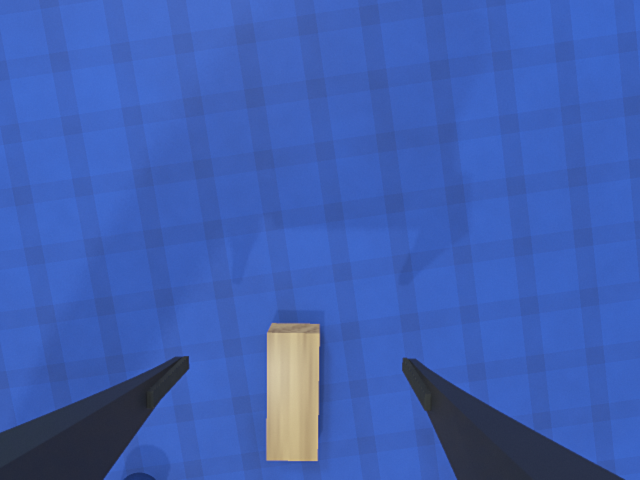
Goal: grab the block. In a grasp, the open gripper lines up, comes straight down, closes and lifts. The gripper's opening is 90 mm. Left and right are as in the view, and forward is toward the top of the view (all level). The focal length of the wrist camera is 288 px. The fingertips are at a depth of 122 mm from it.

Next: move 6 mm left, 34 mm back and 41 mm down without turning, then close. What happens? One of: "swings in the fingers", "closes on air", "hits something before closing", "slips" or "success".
success
